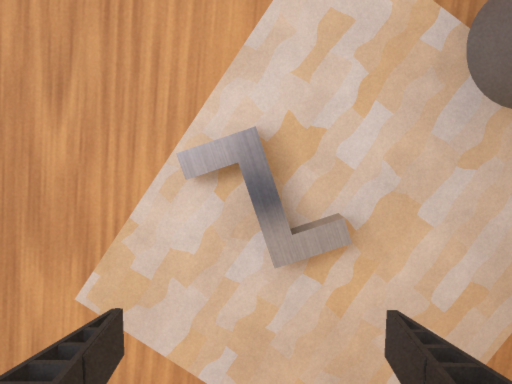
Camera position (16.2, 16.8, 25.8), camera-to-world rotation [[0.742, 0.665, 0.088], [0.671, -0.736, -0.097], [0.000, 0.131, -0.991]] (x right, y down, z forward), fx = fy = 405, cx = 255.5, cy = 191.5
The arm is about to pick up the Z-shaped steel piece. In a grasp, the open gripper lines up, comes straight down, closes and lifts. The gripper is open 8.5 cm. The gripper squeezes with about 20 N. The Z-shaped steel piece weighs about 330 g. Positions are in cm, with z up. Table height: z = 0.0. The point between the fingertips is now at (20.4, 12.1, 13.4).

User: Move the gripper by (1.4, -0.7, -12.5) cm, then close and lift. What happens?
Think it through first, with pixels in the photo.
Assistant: Open fingertips: (197, 260) and (331, 261)
Their height above the table: 0.9 cm
Way in: clear.
The fingers overlap it by 0.8 cm from their tips.
They meet a corner or a slope.
That's too steep for friction to hold.
Answer: It slips out as the fingers close.

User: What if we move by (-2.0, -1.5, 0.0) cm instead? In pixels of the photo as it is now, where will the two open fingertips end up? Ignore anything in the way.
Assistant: (48, 325) and (310, 326)
